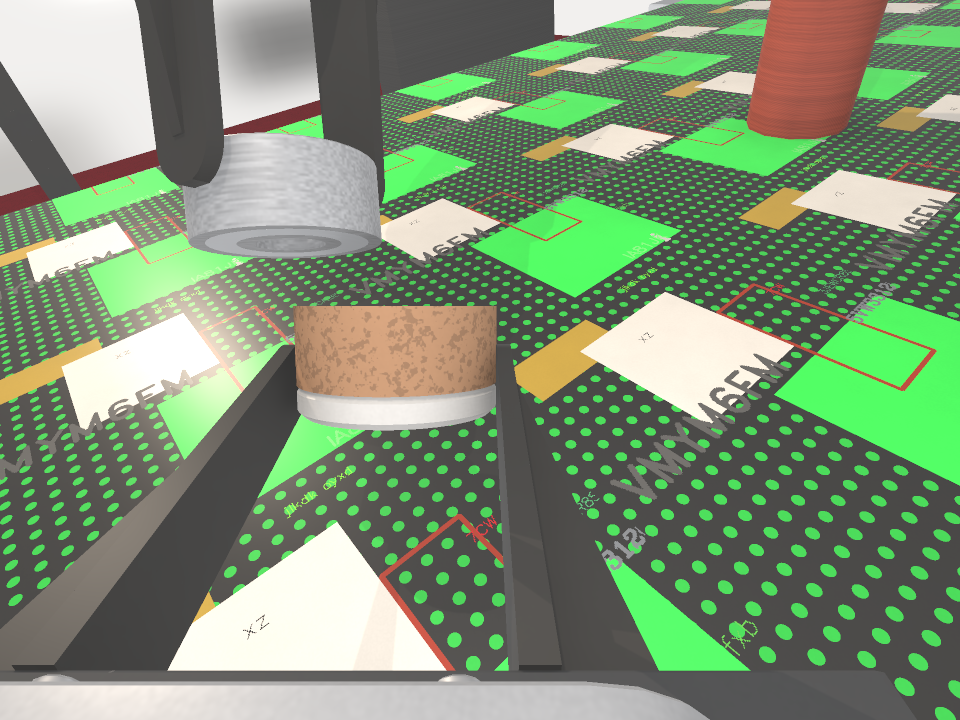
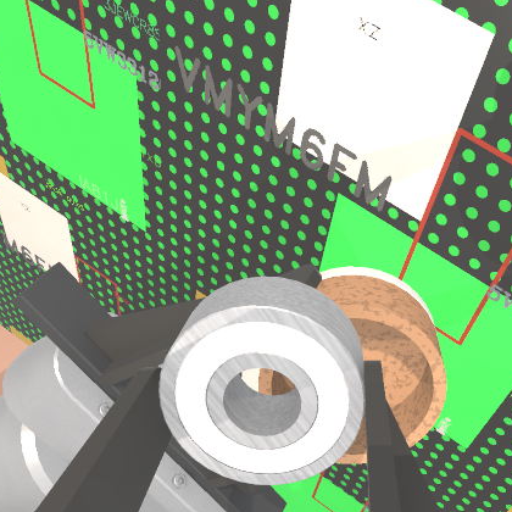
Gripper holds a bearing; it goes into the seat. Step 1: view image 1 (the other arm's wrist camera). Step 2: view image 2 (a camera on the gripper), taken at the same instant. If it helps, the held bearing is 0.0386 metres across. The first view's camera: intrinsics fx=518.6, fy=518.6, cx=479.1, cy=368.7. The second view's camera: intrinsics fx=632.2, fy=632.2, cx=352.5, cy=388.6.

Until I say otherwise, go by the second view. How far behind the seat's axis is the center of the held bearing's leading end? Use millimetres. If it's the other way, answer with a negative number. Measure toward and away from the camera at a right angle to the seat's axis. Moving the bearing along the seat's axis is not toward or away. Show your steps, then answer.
The second view: leading end at (271, 364), seat at (352, 391)
The first view: leading end at (290, 244), seat at (397, 306)
Let g be the gap along the axis, d the offset away from the second view's camera, and s the offset to the right in the second view
s ≈ -18.5 mm
In the second view it looks -5.4 mm out along the axis: 0.55 g + 0.83 d + 0.09 s = -5.4
In the first view it looks 13.1 mm out along the axis: 1.0 g = 13.1
Solving: g = 13.1 mm, d = -13.2 mm
So: -13.2
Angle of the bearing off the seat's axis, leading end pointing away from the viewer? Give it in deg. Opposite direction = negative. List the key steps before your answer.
Leading end at (271, 364)
10 mm back along its center line: (266, 387)
If it were straight, that would be at (266, 390)
The difference has a component of 3.4 px toward the viewer
At about 4.26 px/mm, that's 3.4 / 4.26 = 0.8 mm
Its rear end leans asin(0.8 / 10) = 5° that way, so its leading end points away from the viewer
So: +5
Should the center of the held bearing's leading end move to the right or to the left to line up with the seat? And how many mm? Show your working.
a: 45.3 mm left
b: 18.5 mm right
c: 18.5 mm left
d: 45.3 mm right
Leading end at (271, 364), seat at (352, 391)
Gap along the axis ≈ 13.1 mm
Pushed straight in, it lands at (278, 335)
Its miss has a component of 79.3 px to the left
Scale that way ≈ 4.29 px/mm
Offset = 79.3 / 4.29 = 18.5 mm
So: b
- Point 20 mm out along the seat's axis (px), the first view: (396, 216)
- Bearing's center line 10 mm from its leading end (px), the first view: (286, 197)
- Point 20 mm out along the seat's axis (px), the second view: (352, 442)
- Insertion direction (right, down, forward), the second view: [0.00, -0.54, 0.84]
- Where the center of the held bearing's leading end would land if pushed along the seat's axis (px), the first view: (293, 306)
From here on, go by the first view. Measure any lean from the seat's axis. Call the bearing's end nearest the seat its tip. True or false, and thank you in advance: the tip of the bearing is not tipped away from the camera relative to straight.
True
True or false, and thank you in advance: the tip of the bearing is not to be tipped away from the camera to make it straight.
False
